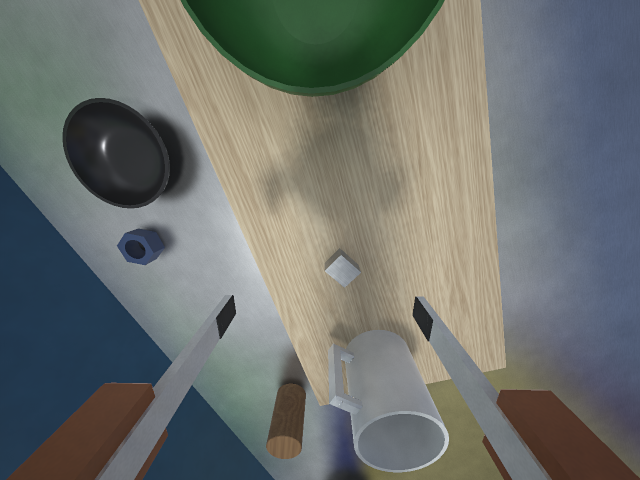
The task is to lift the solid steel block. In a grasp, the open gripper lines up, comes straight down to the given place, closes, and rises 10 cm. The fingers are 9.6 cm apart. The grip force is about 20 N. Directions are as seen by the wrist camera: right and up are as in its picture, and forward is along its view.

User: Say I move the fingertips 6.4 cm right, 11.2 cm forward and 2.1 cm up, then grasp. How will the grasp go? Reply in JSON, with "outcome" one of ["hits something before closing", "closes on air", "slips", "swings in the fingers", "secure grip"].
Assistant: {"outcome": "hits something before closing"}

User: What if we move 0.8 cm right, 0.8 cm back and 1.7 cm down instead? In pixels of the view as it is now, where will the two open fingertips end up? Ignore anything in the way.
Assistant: (245, 343) and (437, 345)

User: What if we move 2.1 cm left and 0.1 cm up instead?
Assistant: (195, 302) and (373, 304)

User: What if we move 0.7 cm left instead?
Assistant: (221, 304) and (400, 305)

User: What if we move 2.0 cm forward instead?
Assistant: (247, 294) and (400, 296)
